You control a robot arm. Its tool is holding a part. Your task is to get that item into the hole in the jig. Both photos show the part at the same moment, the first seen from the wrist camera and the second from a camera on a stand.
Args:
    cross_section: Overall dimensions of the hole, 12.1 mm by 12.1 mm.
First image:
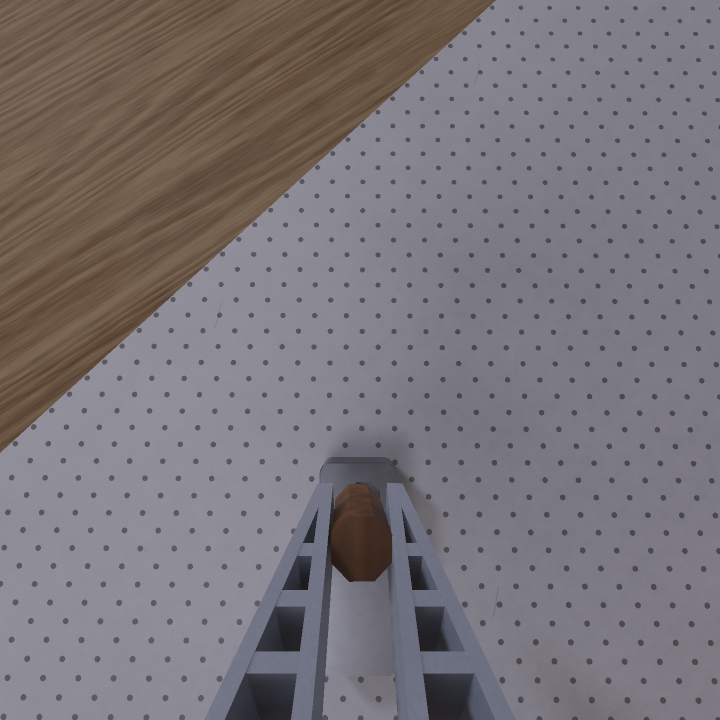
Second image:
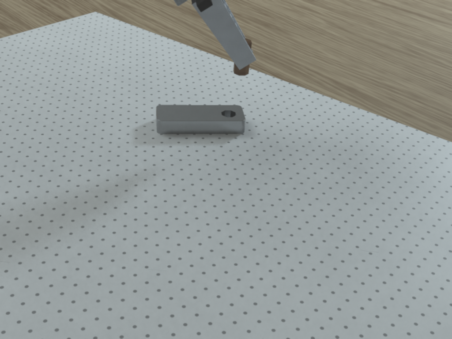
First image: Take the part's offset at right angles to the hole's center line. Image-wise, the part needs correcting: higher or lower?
Lower

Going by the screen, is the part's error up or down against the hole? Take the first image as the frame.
The error is up on the screen.

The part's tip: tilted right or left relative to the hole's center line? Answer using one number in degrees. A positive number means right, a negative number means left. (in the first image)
-2
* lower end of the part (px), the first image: [357, 507]
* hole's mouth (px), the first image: [363, 498]
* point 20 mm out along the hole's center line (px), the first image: [364, 516]
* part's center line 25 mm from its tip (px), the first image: [361, 544]
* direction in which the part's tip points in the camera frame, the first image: [-0.04, 0.11, 0.99]
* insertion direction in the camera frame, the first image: [0.00, 0.11, 0.99]
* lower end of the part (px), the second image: [240, 72]
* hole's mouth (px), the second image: [228, 113]
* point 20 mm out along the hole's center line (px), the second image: [230, 91]
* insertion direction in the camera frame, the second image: [-0.06, 0.84, 0.53]
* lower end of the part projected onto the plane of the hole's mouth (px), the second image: [237, 112]
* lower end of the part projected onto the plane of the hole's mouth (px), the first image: [358, 477]
